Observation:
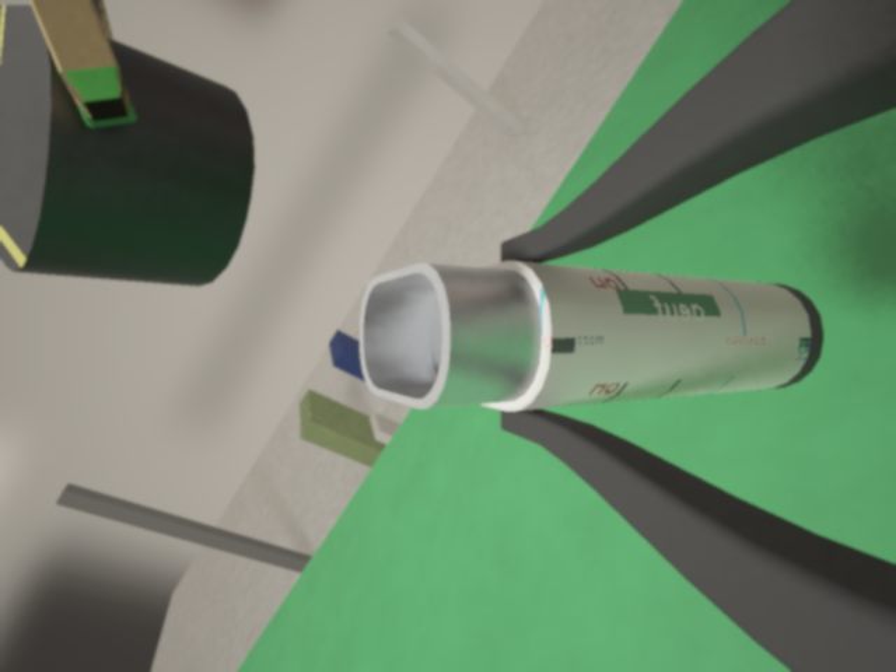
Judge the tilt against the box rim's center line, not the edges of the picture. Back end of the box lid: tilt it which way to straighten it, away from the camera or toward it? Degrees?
Away from the camera, 23°

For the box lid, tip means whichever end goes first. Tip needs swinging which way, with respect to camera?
Toward the camera.

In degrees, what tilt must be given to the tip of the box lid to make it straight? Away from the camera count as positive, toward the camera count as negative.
-23°

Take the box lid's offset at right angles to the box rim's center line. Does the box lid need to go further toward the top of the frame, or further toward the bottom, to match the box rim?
Further toward the bottom

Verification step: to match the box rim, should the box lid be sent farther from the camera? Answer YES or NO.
NO

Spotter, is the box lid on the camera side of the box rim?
No

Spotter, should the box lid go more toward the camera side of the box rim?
Yes

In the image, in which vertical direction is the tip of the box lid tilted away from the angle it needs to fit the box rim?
Down

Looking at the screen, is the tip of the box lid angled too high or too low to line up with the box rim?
Too low

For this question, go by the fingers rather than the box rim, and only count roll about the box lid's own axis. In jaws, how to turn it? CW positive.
-22°

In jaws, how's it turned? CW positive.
+22°

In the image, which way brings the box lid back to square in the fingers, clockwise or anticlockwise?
anticlockwise

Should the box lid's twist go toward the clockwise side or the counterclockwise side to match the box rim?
counterclockwise

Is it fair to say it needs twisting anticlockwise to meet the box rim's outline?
Yes
